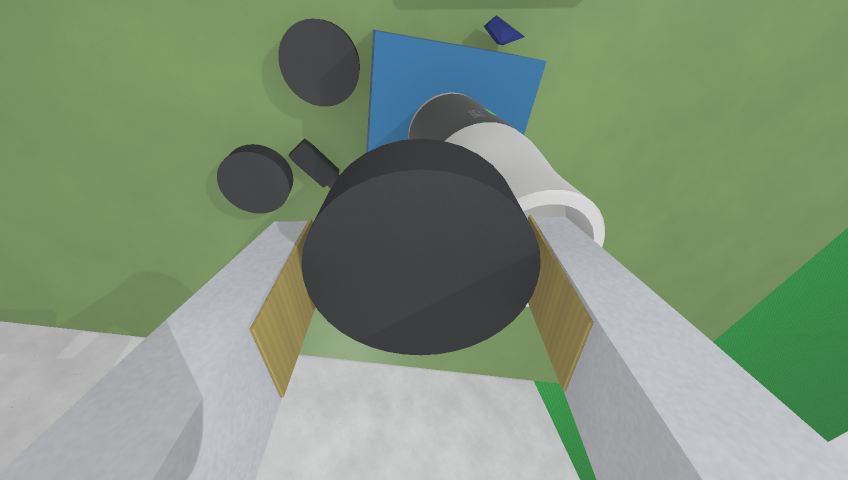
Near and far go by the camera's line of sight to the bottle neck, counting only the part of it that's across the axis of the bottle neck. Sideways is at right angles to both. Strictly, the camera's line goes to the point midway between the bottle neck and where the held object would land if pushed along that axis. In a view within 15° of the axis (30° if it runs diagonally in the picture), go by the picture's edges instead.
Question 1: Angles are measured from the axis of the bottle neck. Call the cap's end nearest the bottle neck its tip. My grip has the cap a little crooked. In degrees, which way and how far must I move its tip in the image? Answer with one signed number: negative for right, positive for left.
7°
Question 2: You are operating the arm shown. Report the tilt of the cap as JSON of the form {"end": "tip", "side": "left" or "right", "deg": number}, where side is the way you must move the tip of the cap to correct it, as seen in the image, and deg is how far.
{"end": "tip", "side": "left", "deg": 7}
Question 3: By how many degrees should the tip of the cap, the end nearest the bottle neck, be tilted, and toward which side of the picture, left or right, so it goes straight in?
7° to the left
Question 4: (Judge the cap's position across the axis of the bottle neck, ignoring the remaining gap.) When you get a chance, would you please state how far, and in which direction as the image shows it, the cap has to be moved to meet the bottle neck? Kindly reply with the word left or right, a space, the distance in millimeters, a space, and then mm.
right 23.7 mm
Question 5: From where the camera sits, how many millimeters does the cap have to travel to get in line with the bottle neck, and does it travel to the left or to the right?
23.7 mm, to the right
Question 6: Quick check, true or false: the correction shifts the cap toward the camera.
False
